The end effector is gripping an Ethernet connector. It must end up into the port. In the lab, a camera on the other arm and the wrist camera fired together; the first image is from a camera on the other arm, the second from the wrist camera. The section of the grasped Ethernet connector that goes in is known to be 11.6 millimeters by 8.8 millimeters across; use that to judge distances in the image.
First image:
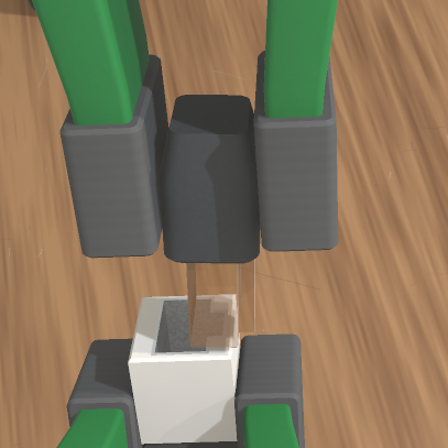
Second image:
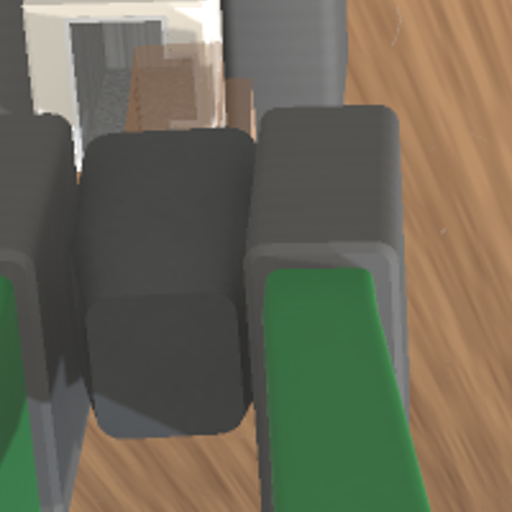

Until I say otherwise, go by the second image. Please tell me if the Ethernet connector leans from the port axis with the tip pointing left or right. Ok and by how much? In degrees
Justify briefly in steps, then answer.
Tip at (183, 107)
30 mm back along its center line: (167, 337)
If it were straight, that would be at (141, 336)
The difference has a component of 26.2 px right
At about 15.28 px/mm, that's 26.2 / 15.28 = 1.7 mm
Its rear end leans asin(1.7 / 30) = 3° that way, so its tip points left
So: left, 3 degrees
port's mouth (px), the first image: (184, 325)
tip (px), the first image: (216, 322)
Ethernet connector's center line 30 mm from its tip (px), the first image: (211, 136)
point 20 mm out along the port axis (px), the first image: (169, 207)
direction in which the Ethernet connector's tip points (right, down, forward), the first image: [-0.02, 0.85, 0.53]
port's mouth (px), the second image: (121, 90)
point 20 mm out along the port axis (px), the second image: (88, 230)
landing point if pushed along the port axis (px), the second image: (184, 100)
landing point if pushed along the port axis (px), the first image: (217, 328)
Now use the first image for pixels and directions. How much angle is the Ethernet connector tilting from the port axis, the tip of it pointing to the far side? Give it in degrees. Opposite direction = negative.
1
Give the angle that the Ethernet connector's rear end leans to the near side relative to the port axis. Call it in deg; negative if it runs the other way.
1
